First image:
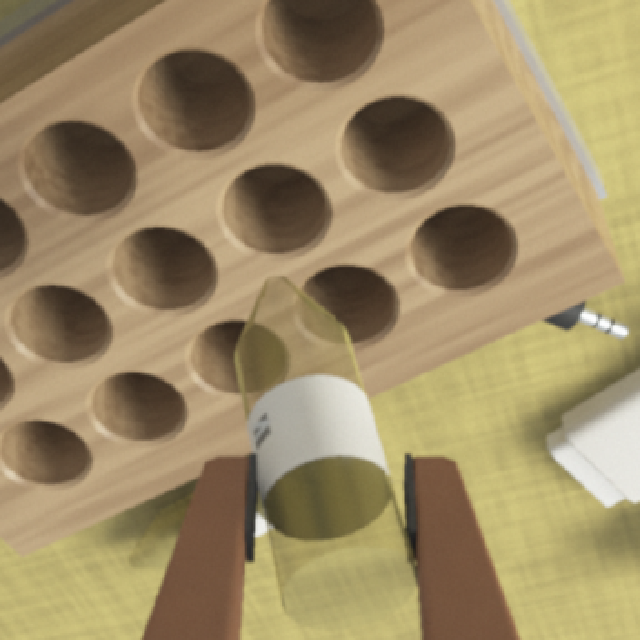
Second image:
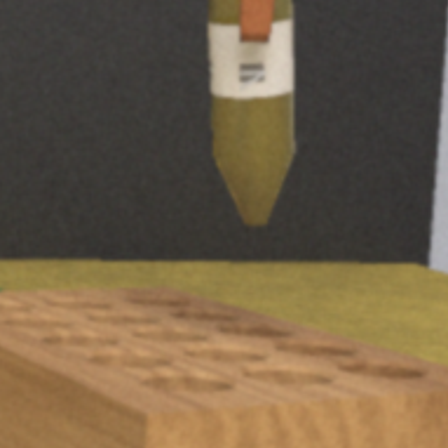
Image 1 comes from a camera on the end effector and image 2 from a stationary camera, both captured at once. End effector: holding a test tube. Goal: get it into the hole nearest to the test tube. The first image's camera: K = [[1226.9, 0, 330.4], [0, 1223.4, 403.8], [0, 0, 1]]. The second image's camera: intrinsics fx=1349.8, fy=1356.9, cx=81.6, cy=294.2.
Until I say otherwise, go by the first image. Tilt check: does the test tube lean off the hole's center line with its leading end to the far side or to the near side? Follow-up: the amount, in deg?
4 degrees to the near side
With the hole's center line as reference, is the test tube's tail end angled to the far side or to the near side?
far side
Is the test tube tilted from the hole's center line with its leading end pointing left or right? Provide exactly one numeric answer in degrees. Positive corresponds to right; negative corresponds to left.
-11
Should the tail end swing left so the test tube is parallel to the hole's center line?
yes
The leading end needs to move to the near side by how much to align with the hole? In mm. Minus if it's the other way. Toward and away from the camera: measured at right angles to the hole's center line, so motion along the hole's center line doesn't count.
-5
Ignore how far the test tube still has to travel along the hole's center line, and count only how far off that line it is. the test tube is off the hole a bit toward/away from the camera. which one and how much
toward, 5 mm
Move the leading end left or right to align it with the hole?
left
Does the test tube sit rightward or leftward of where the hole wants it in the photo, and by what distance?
Rightward, 1 mm
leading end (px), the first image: (276, 285)
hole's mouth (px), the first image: (274, 213)
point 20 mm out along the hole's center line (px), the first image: (270, 278)
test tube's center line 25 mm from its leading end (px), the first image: (303, 398)
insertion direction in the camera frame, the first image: [0.00, -0.65, 0.76]
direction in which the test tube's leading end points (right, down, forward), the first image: [-0.19, -0.71, 0.68]
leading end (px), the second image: (255, 222)
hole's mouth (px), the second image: (224, 352)
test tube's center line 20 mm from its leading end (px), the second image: (253, 132)
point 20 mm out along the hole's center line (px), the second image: (229, 263)
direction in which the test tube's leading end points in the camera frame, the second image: [0.07, 0.95, 0.32]
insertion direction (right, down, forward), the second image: [-0.04, 0.99, 0.14]
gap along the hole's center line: 29 mm
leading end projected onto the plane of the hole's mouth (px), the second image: (247, 355)
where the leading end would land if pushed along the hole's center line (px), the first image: (281, 187)
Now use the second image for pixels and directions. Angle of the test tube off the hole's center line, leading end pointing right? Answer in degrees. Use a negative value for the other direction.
+5
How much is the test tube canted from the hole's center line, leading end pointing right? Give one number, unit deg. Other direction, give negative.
+5
